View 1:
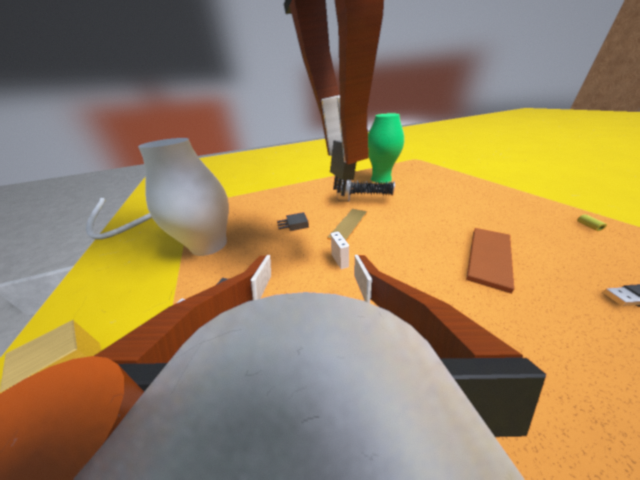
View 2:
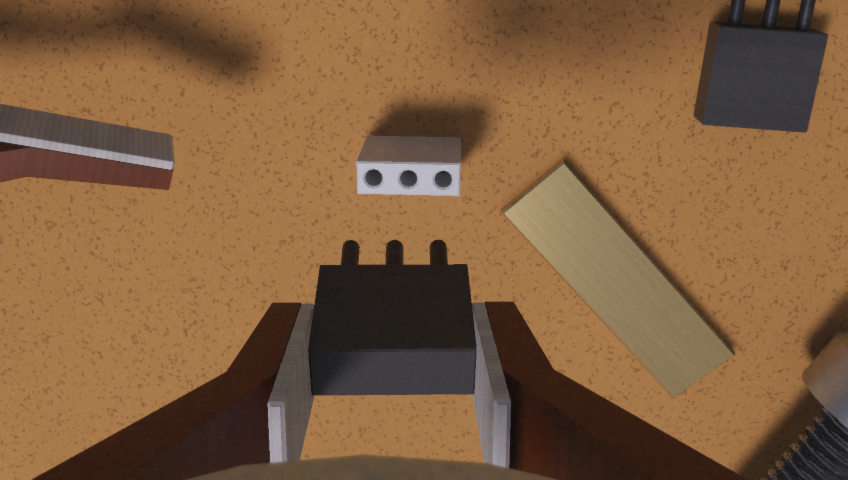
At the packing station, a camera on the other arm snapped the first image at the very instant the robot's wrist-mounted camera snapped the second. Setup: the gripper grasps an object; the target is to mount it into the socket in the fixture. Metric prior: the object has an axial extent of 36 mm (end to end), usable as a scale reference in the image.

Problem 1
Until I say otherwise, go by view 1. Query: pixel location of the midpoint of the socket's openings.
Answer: (339, 239)
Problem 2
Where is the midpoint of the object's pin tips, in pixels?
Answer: (338, 192)
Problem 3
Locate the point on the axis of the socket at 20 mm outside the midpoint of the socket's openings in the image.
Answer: (339, 219)
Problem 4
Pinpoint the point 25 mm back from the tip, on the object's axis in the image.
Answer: (343, 158)
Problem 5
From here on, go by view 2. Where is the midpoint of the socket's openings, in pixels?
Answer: (408, 179)
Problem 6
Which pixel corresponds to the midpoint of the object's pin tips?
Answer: (394, 247)
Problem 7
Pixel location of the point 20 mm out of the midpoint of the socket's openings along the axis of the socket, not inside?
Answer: (403, 206)
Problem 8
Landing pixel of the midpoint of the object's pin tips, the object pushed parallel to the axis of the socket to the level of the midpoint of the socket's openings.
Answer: (408, 178)
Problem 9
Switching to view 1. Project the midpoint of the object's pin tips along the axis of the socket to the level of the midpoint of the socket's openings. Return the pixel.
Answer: (339, 239)
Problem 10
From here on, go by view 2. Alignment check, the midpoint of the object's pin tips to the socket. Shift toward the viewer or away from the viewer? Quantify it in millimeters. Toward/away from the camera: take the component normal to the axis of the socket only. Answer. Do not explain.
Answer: 0 mm
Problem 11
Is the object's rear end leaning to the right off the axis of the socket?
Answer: yes
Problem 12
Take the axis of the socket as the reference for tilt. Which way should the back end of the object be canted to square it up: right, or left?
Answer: It should be canted left.
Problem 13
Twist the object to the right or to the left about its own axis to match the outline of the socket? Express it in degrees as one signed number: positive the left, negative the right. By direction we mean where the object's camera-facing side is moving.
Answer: 0
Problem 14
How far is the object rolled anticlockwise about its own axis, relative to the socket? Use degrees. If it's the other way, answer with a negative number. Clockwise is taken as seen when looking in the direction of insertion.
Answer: 0
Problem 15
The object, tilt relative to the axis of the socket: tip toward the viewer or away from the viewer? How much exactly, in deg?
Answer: toward, 11°
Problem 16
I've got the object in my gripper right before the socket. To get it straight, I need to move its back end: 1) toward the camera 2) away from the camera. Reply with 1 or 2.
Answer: 1
